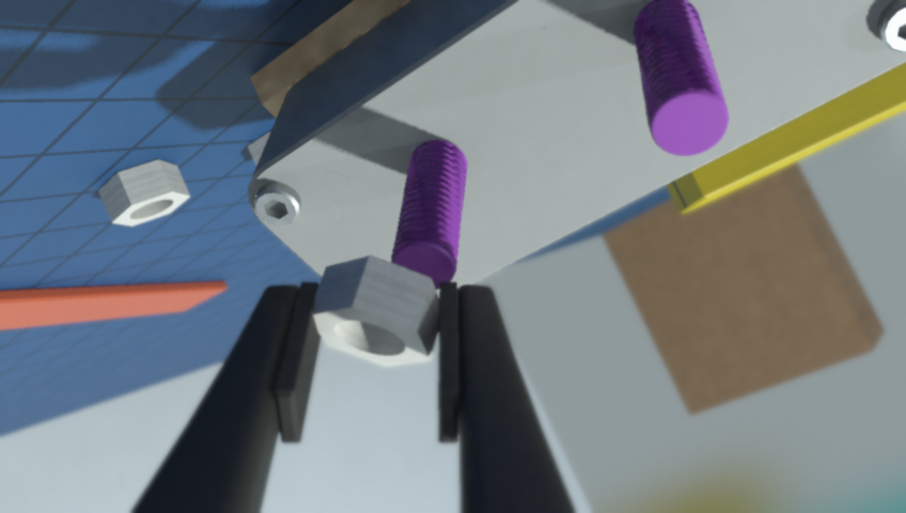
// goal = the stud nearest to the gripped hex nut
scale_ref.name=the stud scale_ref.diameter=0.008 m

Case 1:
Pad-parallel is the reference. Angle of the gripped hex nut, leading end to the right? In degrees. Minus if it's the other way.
14
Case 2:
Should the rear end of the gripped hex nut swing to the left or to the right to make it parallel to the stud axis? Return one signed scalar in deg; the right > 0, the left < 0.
7
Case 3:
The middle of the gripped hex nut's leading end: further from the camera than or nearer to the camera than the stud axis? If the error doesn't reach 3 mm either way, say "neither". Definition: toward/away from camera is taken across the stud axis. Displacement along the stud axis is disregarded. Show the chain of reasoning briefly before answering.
Leading end at (386, 287), stud at (422, 268)
Gap along the axis ≈ 2.4 mm
Pushed straight on, it lands at (389, 273)
Its miss has a component of 9.9 px further from the camera
Scale that way ≈ 6.25 px/mm
Offset = 9.9 / 6.25 = 1.6 mm
Answer: neither
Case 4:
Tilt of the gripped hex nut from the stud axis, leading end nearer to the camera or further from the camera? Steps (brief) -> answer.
If it were straight, the gripped hex nut would be seen about 44° from end-on
It's seen about 64° from end-on
Its rear end leans 64 - 44 = 20° further from the camera, so its leading end points nearer to the camera
Answer: nearer
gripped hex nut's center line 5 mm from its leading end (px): (374, 324)
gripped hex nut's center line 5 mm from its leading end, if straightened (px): (380, 317)
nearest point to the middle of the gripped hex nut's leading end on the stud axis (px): (420, 282)
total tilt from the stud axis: 21 degrees
